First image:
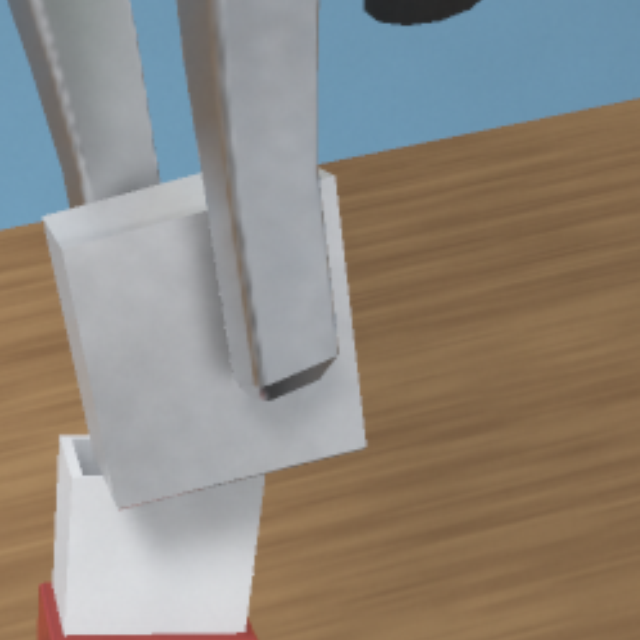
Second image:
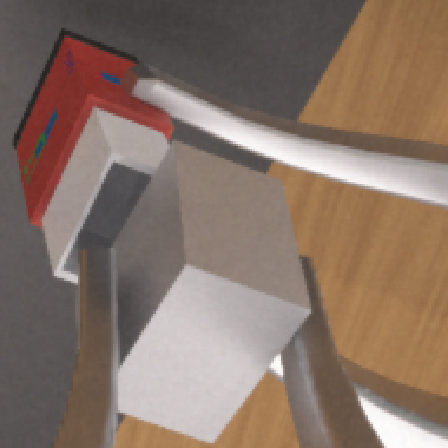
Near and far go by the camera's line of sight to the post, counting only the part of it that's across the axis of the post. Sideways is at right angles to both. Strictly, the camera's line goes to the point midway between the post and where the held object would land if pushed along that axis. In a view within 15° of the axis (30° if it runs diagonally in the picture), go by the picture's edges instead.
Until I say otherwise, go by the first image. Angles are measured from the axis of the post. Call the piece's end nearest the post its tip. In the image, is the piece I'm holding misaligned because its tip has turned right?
Yes

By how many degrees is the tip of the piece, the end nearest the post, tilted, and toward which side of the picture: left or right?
14° to the right

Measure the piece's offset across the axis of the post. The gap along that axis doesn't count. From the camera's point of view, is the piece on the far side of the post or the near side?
The near side

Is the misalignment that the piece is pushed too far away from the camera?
No

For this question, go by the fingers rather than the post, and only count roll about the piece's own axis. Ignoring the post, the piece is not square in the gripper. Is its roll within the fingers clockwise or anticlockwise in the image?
Clockwise

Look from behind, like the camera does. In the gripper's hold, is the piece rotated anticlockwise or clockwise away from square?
It's rotated clockwise by 22 degrees.

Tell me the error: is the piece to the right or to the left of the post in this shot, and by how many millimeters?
To the right, 6 millimeters

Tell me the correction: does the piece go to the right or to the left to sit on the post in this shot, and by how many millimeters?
To the left, 6 millimeters

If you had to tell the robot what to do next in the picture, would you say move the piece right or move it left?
I'd say move it left.
